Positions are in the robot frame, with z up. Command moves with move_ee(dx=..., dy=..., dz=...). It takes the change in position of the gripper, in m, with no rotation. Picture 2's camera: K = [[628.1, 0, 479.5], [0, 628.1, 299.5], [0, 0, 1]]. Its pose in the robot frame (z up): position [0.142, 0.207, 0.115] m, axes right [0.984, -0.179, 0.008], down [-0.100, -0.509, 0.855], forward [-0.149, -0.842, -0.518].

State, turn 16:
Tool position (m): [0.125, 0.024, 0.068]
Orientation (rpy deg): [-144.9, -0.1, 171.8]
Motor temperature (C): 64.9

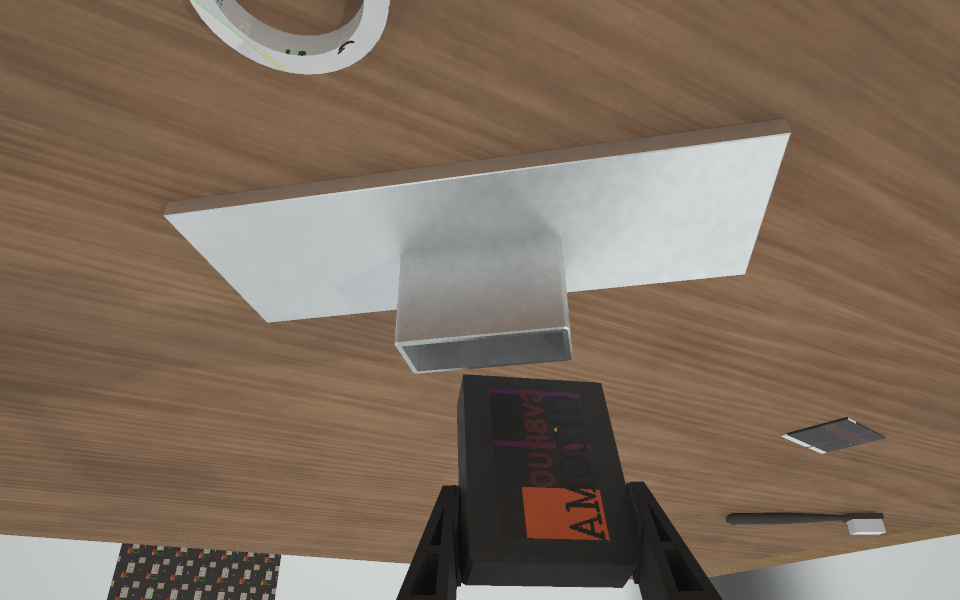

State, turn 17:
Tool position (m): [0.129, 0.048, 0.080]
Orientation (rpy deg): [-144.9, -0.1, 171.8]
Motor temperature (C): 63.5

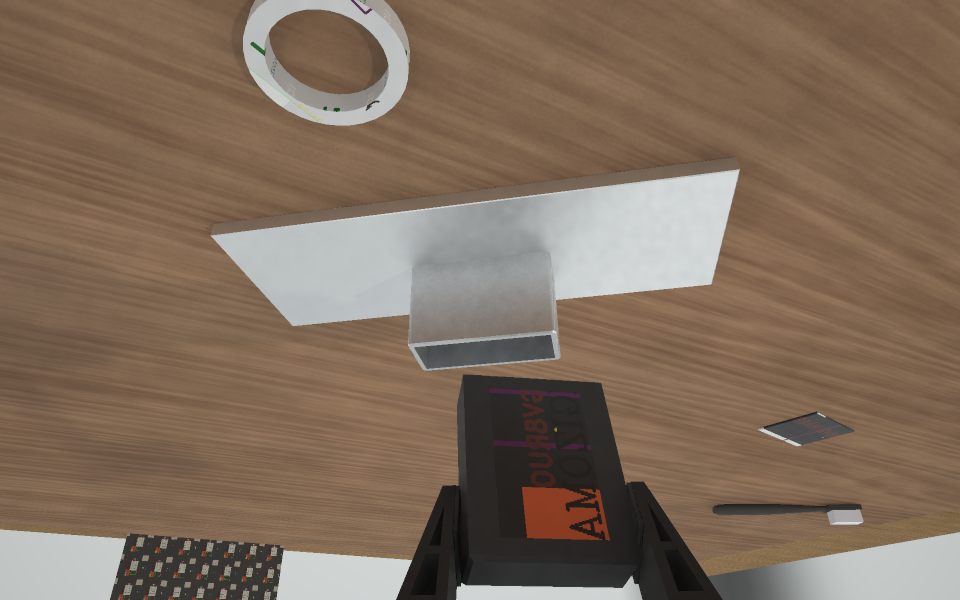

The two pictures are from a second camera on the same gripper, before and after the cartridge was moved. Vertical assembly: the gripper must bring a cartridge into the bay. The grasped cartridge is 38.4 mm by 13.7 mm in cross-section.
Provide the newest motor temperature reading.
63.5 C
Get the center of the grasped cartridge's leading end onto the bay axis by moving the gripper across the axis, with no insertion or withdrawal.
move_ee(dx=-0.012, dy=-0.001, dz=0.000)
